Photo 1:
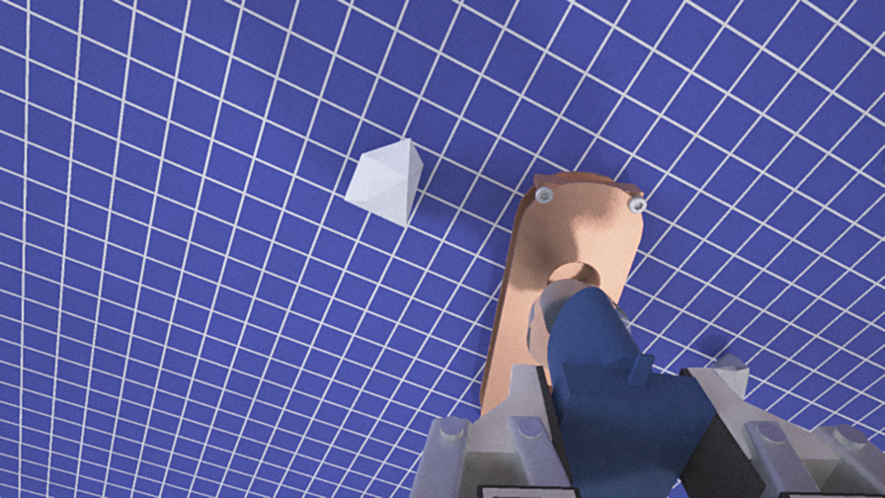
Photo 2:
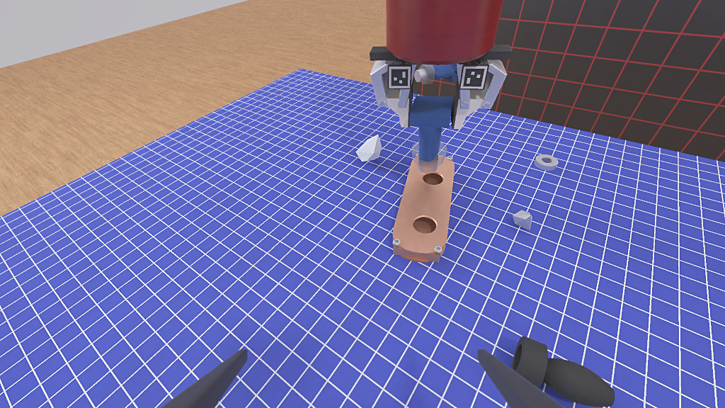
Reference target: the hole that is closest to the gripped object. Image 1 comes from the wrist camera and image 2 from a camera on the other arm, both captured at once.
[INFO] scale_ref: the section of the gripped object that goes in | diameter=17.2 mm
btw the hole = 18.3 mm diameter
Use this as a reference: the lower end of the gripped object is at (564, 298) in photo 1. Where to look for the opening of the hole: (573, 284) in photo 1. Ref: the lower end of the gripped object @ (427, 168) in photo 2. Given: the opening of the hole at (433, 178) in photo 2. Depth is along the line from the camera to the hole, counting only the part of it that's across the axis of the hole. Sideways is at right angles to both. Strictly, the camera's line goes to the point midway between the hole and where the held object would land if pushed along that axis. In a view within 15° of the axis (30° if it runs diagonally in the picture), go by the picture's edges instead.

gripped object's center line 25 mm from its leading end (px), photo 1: (581, 346)
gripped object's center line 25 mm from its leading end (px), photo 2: (429, 144)
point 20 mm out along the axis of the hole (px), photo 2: (435, 160)
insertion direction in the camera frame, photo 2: [0.07, 0.72, 0.69]
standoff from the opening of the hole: 10.6 mm
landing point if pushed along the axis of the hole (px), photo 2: (426, 176)
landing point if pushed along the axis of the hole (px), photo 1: (557, 282)
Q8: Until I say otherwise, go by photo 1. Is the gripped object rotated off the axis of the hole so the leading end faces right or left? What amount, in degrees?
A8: 1° right
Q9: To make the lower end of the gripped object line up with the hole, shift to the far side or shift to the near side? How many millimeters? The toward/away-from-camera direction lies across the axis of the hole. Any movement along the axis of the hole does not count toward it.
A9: 3.6 mm to the far side
